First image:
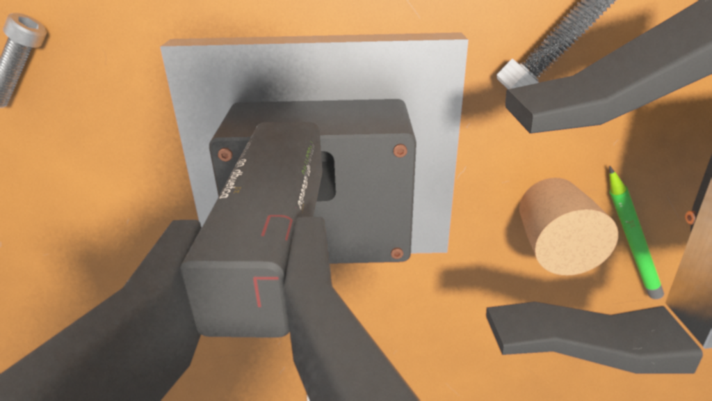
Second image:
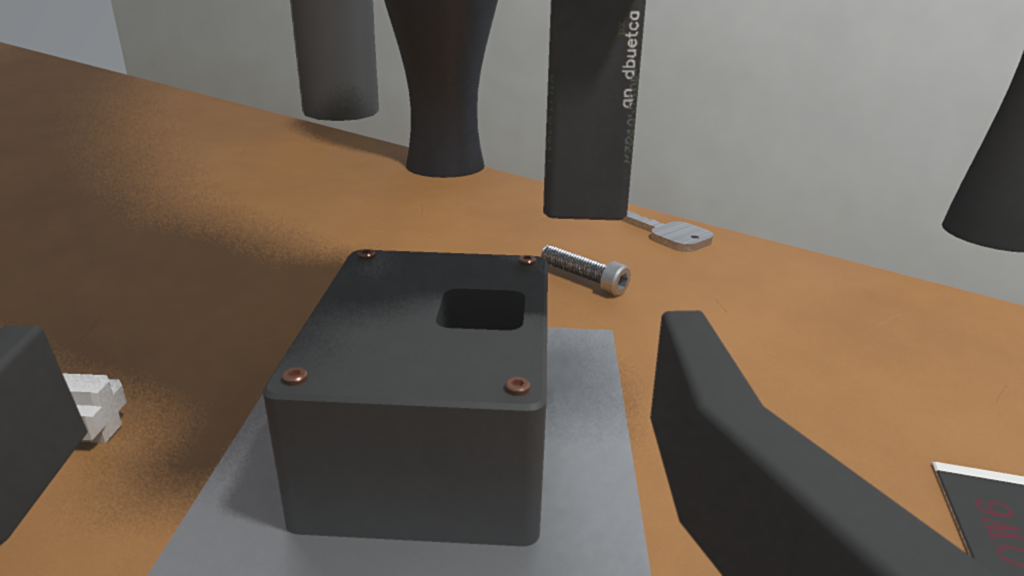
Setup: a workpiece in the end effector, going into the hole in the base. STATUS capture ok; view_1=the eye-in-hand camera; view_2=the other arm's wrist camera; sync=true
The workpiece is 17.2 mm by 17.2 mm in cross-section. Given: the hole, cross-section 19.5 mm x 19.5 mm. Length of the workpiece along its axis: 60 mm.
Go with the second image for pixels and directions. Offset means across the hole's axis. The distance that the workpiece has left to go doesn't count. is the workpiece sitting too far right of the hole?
yes
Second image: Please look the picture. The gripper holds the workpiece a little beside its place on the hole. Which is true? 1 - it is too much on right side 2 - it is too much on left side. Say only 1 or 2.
1
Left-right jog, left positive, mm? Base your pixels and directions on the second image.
22 mm
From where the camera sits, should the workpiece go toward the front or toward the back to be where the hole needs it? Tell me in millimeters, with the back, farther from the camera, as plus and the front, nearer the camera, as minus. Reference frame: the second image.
-1 mm
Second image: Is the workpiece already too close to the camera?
No
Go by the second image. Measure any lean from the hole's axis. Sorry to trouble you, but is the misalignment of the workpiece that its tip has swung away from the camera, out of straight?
No
